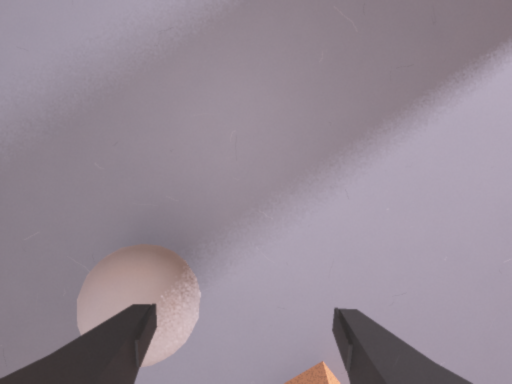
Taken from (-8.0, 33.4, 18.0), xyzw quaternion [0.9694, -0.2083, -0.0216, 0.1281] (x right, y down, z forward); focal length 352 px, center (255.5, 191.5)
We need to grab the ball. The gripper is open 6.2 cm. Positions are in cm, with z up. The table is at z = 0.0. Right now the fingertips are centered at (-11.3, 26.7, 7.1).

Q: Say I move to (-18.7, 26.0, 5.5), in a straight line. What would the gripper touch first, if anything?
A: Nothing

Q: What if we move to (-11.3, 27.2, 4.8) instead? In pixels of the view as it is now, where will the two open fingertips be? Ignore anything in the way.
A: (165, 271) and (315, 274)

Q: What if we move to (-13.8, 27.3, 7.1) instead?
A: (86, 327) and (261, 331)
